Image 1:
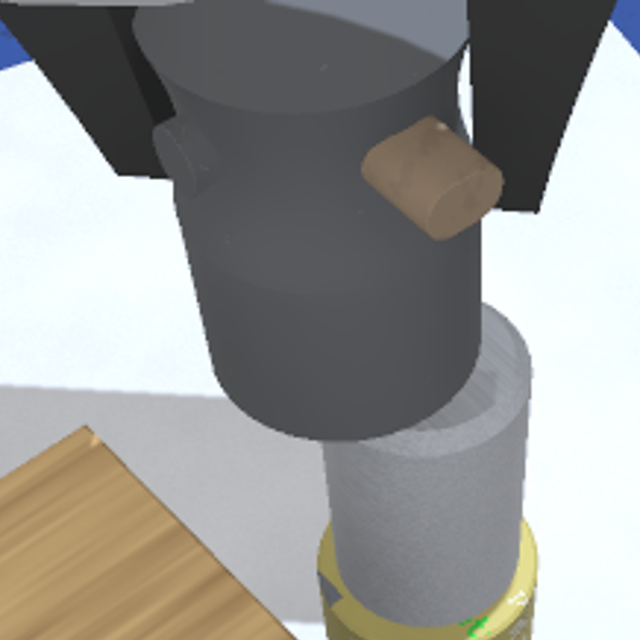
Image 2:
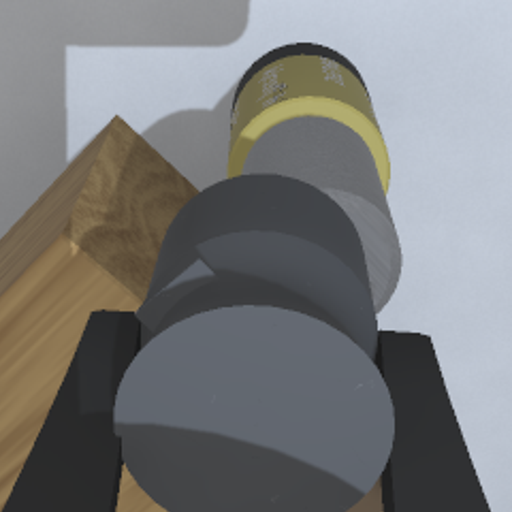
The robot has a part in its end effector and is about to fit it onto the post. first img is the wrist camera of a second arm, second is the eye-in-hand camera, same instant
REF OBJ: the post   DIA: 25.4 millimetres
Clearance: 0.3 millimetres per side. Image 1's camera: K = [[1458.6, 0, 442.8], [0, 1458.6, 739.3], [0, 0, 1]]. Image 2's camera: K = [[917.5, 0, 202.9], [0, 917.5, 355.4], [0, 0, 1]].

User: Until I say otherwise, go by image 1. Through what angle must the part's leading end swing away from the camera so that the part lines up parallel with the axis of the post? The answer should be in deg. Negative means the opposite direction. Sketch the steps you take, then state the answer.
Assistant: Leading end at (345, 338)
30 mm back along its center line: (319, 111)
If it were straight, that would be at (325, 117)
The difference has a component of 5.7 px farther from the camera
At about 7.18 px/mm, that's 5.7 / 7.18 = 0.8 mm
Its back end leans asin(0.8 / 30) = 2° that way, so its leading end points closer to the camera
So: 2
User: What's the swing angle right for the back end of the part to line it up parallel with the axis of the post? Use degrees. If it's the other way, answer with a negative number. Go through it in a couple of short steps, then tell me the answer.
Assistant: Leading end at (345, 338)
30 mm back along its center line: (319, 111)
If it were straight, that would be at (325, 117)
The difference has a component of 5.8 px left
At about 10.46 px/mm, that's 5.8 / 10.46 = 0.6 mm
Its back end leans asin(0.6 / 30) = 1° that way, so its leading end points right
So: 1
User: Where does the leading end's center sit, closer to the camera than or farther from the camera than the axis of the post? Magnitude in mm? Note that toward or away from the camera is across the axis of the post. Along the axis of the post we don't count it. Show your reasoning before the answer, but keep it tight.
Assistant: Image 1: leading end at (345, 338), post at (422, 357)
Image 2: leading end at (261, 272), post at (319, 272)
Let g be the gap along the axis, d the offset away from image 1's camera, and s the offset to the right in image 1
s ≈ -8.6 mm
In image 1 it looks 2.3 mm out along the axis: 0.67 g + 0.74 d + 0.03 s = 2.3
In image 2 it looks -1.1 mm out along the axis: 0.44 g - 0.9 d + 0.02 s = -1.1
Solving: g = 1.7 mm, d = 1.9 mm
So: 1.9 mm farther
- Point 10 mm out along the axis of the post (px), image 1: (421, 293)
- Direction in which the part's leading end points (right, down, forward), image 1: [0.03, 0.48, 0.87]
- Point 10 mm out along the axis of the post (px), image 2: (322, 303)
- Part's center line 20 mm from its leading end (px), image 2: (257, 336)
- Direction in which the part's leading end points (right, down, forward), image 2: [0.08, -0.50, 0.86]
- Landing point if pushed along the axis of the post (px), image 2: (261, 267)
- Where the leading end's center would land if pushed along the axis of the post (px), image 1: (346, 348)
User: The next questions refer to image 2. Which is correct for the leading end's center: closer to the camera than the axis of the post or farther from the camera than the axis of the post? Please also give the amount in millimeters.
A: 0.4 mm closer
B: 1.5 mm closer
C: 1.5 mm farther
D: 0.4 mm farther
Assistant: B
